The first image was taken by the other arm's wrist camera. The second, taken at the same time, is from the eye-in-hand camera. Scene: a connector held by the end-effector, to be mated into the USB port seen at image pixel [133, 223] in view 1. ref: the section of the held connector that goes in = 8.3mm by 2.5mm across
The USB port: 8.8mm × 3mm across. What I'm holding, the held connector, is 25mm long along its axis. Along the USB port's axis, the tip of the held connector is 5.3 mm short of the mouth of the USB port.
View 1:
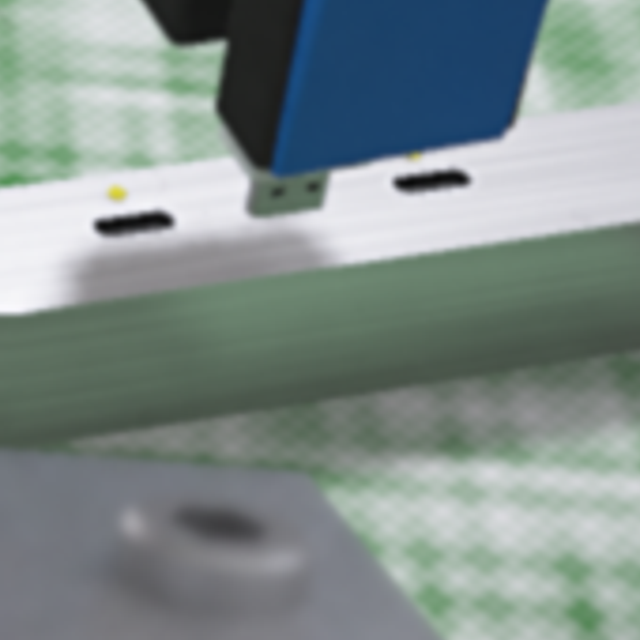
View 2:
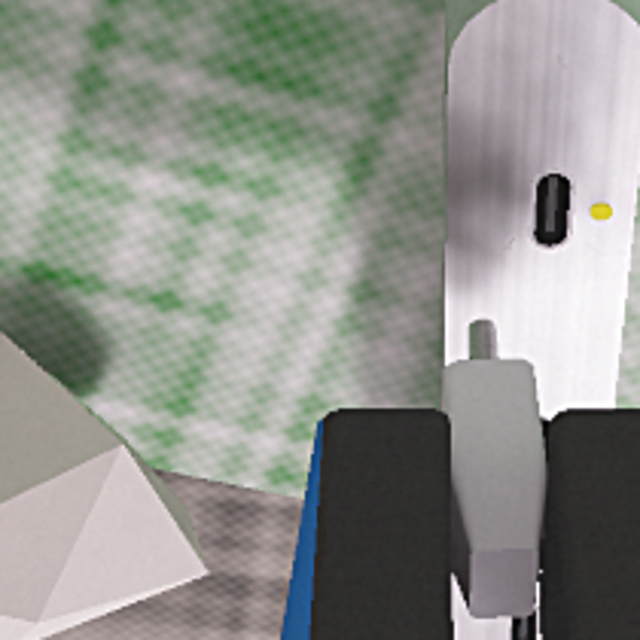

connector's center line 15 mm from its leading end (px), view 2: [493, 482]
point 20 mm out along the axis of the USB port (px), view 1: [168, 64]
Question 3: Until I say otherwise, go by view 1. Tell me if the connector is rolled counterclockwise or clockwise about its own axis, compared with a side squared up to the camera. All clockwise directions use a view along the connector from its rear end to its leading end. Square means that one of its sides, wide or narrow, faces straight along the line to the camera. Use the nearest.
counterclockwise
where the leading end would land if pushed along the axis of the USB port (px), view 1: [273, 249]
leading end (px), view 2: [481, 347]
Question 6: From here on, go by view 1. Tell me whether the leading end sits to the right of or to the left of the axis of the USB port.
right
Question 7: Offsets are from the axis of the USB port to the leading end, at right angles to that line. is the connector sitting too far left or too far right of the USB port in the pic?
too far right
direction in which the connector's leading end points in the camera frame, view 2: [-0.05, -0.65, 0.76]
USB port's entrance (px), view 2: [552, 210]
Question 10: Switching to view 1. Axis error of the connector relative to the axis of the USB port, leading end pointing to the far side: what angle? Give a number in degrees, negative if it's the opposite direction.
-2.1
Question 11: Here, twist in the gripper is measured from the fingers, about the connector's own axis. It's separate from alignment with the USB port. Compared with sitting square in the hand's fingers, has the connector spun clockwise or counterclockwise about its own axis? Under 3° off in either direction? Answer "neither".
neither
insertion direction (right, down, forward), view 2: [0.00, -0.65, 0.76]
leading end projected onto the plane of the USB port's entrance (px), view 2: [479, 304]
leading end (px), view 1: [283, 208]
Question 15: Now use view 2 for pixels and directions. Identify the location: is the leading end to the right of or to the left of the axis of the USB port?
left
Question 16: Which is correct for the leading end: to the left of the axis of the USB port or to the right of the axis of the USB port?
left
